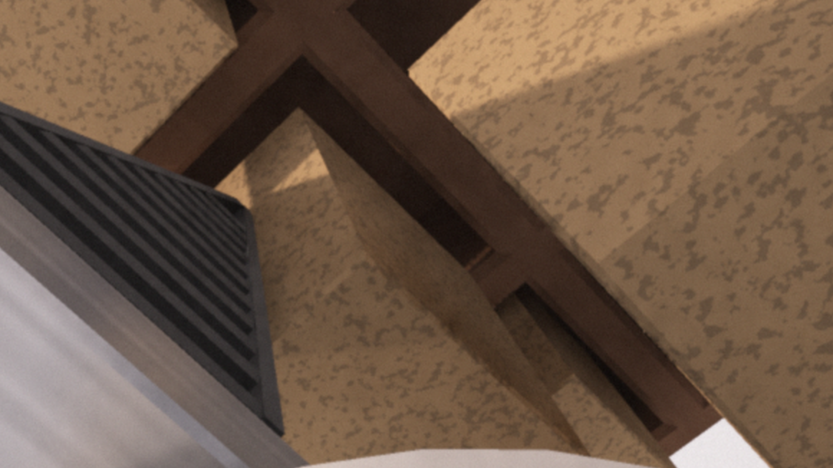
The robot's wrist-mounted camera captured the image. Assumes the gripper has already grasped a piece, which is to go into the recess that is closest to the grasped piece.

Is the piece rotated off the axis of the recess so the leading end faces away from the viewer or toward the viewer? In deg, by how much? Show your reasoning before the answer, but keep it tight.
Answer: If it were straight, the piece would be seen about 30° from end-on
It's seen about 30° from end-on
Its back end leans 30 - 30 = 0°
Answer: 0°
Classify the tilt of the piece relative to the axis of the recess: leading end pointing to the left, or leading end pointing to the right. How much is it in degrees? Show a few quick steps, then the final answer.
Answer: Leading end at (314, 262)
30 mm back along its center line: (351, 373)
If it were straight, that would be at (351, 373)
The difference has a component of 0.0 px to the right
At about 7.8 px/mm, that's 0.0 / 7.8 = 0.0 mm
Its back end leans asin(0.0 / 30) = 0° that way
Answer: 0°
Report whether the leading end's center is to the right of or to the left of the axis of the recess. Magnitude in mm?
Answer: 1.4 mm left
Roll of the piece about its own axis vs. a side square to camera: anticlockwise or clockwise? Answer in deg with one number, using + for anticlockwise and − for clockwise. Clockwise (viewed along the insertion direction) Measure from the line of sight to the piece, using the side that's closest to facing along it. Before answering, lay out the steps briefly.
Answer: Across its leading end, its midline runs from (246, 324) to (387, 196)
Square to the camera, that would run from (222, 292) to (407, 231)
So it's rolled about 27° anticlockwise
Answer: 27
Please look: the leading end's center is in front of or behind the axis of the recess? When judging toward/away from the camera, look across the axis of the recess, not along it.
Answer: behind
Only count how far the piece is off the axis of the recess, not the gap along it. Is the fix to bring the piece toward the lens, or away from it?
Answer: Toward the lens, 2.5 mm.
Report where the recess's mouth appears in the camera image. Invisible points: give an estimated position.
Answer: (318, 246)
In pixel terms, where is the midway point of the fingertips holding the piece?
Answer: (347, 350)
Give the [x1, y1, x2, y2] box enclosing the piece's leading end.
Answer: [153, 110, 464, 388]
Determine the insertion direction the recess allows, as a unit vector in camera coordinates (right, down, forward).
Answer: [-0.13, -0.45, 0.88]
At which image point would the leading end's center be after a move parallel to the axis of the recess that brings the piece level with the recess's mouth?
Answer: (314, 261)
